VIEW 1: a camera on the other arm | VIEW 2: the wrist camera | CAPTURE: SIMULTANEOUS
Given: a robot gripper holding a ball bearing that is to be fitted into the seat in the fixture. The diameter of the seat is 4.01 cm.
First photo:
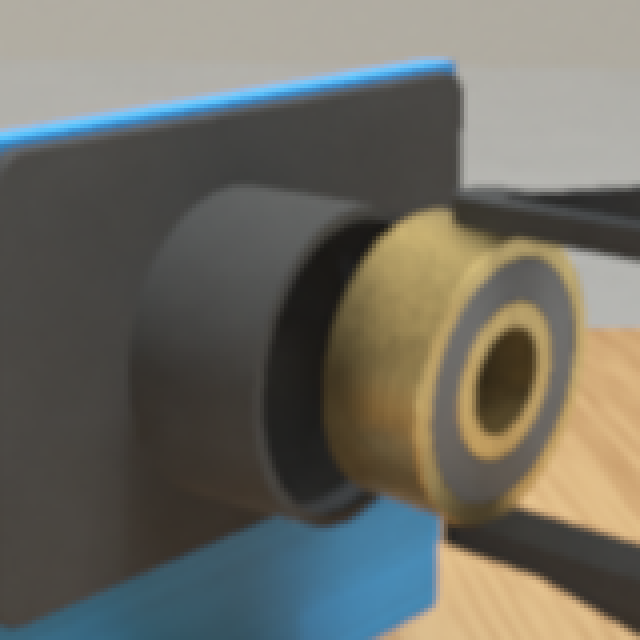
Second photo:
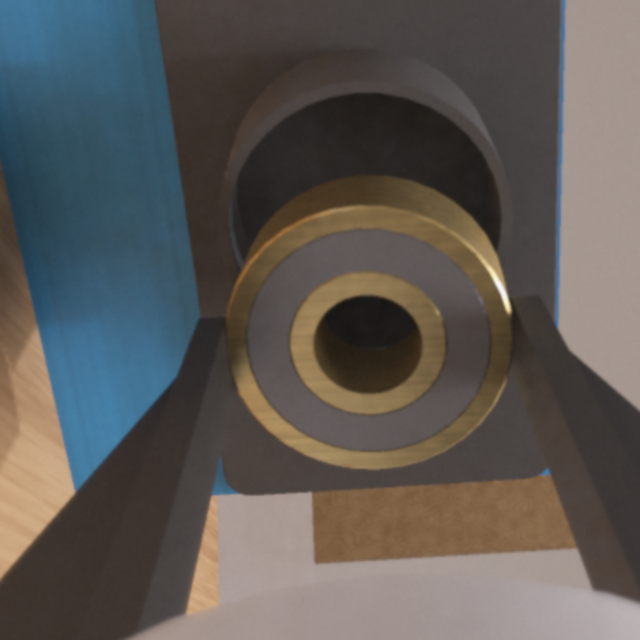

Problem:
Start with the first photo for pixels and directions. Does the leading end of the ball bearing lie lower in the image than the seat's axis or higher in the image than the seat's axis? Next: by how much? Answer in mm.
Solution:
Higher, 3.7 mm
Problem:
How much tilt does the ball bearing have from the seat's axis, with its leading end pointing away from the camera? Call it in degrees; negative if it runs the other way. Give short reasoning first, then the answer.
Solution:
If it were straight, the ball bearing would be seen about 59° from end-on
It's seen about 57° from end-on
Its back end leans 59 - 57 = 2° towards the camera, so its leading end points away from the camera
Final answer: 2
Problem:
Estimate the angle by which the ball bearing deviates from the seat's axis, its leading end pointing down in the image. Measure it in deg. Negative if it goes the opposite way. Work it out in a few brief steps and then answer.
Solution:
Leading end at (413, 352)
10 mm back along its center line: (475, 371)
If it were straight, that would be at (478, 365)
The difference has a component of 5.7 px down in the image
At about 7.53 px/mm, that's 5.7 / 7.53 = 0.8 mm
Its back end leans asin(0.8 / 10) = 5° that way, so its leading end points up in the image
Final answer: -5
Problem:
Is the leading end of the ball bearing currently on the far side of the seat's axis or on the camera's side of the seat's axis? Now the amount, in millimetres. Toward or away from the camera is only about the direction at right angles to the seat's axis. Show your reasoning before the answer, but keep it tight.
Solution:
The first photo: leading end at (413, 352), seat at (352, 367)
The second photo: leading end at (371, 304), seat at (364, 228)
Let g be the gap along the axis, d the offset away from the first photo's camera, and s the offset downward in the first photo
s ≈ -3.7 mm
In the first photo it looks 7.7 mm out along the axis: 0.84 g + 0.54 d = 7.7
In the second photo it looks 11.4 mm out along the axis: 0.36 g + 0.88 d - 0.3 s = 11.4
Solving: g = 2.2 mm, d = 10.8 mm
Final answer: Far side, 10.8 mm
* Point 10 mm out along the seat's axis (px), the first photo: (416, 381)
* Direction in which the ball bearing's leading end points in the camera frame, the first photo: [-0.71, -0.18, 0.69]
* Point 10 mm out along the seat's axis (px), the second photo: (366, 254)
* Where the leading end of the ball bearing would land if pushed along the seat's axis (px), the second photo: (370, 297)
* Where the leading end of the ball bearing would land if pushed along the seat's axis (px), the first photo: (398, 348)
